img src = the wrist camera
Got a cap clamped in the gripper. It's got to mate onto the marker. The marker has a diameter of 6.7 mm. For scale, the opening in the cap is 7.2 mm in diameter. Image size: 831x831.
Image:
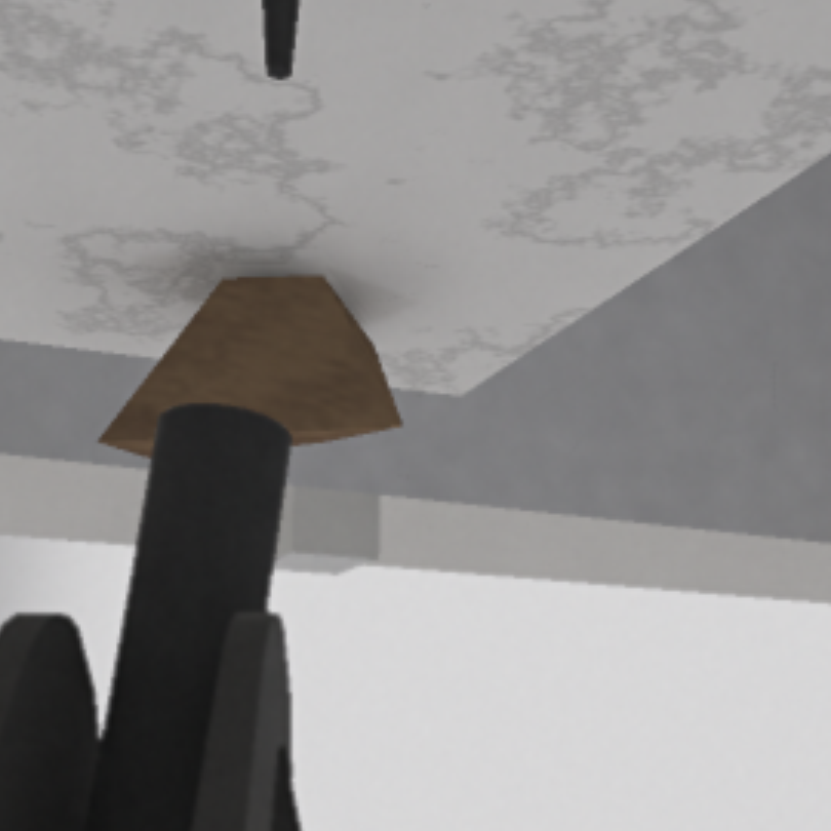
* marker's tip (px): (278, 72)
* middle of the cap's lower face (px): (226, 427)
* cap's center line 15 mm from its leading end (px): (193, 631)
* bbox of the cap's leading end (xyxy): [158, 401, 292, 451]
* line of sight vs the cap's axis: 70°
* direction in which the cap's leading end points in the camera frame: [0.10, -0.94, 0.34]
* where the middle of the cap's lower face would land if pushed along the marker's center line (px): (239, 72)

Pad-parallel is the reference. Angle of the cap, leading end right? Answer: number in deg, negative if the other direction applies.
+6

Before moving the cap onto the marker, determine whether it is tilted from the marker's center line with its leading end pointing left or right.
right

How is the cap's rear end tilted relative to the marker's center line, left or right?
left

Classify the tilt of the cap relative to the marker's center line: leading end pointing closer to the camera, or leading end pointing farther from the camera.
farther
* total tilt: 8°
